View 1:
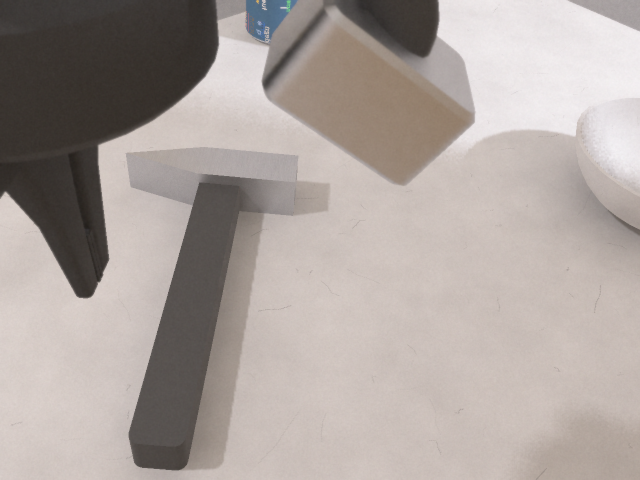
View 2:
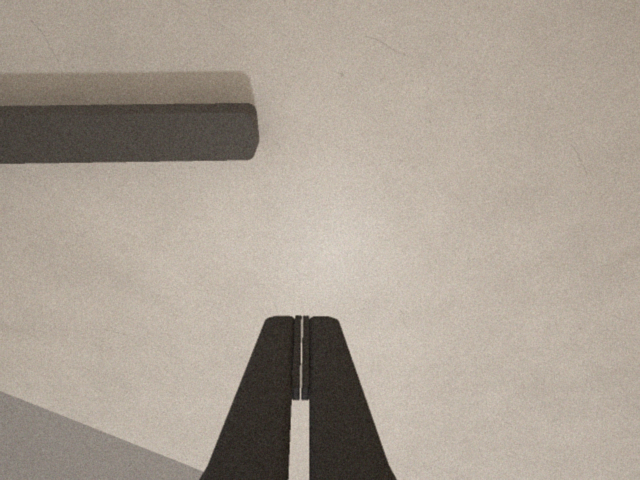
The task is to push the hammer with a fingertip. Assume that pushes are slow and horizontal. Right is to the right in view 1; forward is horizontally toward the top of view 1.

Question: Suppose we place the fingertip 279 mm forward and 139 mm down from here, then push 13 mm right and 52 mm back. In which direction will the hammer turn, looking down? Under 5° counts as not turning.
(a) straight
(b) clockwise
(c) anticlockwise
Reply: a
